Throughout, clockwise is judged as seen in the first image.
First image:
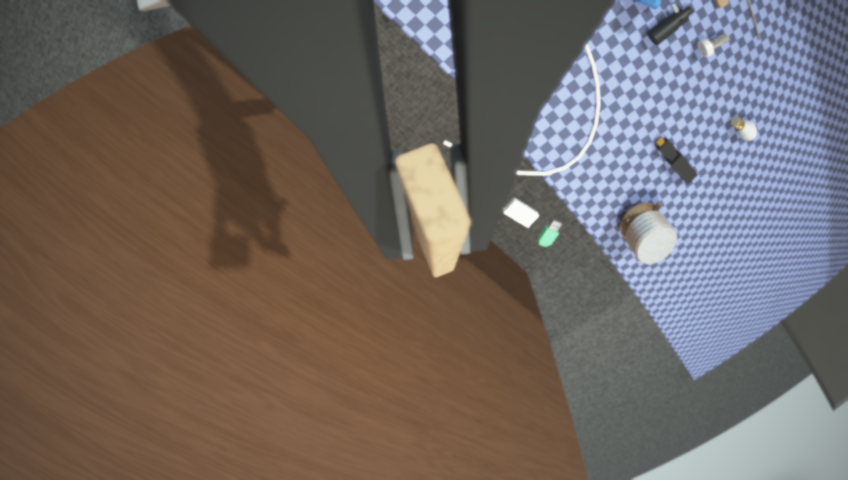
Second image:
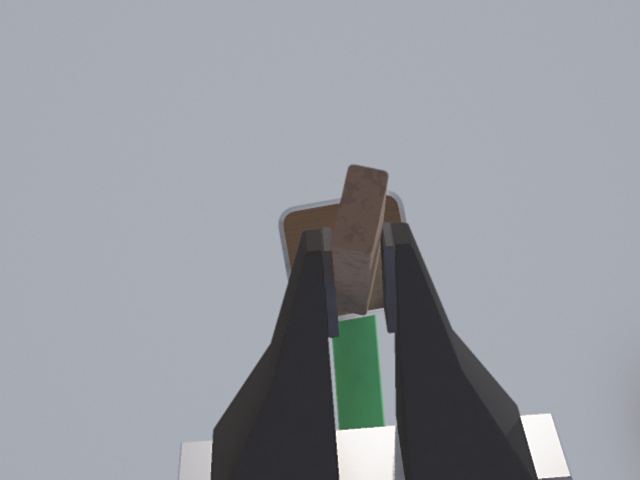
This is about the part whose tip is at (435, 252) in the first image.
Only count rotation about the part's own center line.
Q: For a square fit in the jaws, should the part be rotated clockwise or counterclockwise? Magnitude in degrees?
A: clockwise, 16.9°
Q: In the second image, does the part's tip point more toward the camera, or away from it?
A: toward
